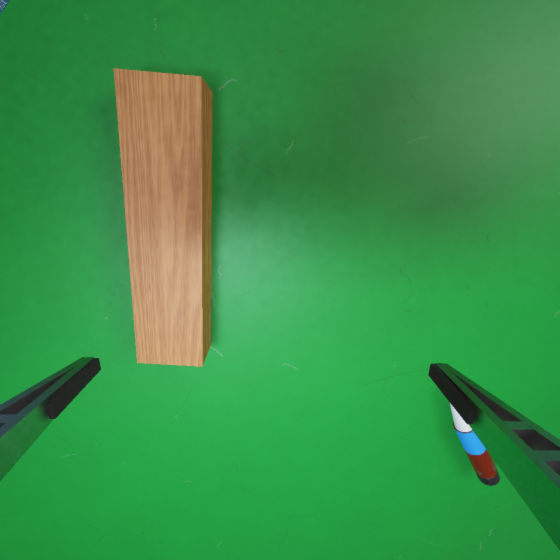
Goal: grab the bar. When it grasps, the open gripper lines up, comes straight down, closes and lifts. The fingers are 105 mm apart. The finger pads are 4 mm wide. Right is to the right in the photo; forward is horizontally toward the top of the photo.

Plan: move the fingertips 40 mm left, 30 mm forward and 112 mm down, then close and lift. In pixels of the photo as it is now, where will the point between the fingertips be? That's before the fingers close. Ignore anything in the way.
[208, 224]

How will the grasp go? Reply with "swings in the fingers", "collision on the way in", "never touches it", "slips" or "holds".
holds

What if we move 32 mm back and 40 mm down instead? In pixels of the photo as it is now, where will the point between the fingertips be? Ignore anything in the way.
[269, 374]

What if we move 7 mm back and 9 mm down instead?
[267, 368]

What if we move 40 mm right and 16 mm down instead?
[374, 340]

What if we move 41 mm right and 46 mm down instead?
[356, 308]
